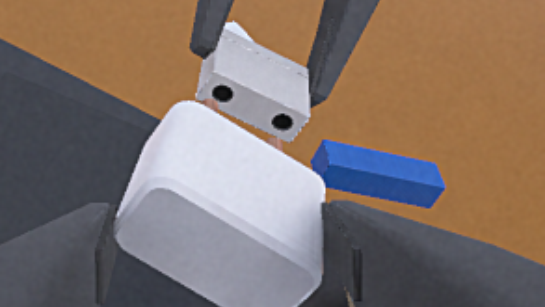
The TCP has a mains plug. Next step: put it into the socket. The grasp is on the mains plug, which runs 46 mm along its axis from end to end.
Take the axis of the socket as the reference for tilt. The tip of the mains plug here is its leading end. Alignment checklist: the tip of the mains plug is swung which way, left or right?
right
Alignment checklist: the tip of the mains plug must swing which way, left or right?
left
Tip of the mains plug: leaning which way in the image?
Right
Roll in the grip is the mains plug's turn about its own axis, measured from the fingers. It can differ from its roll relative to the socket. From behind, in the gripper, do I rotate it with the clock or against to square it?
against
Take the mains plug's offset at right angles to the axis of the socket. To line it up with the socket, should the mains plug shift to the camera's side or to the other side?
the other side
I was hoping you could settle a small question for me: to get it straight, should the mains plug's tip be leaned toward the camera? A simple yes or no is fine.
Yes
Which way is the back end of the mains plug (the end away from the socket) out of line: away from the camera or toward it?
Toward it
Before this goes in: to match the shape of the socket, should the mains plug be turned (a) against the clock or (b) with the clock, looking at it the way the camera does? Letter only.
a
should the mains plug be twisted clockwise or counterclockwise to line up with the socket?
counterclockwise
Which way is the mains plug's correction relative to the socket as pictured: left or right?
Right
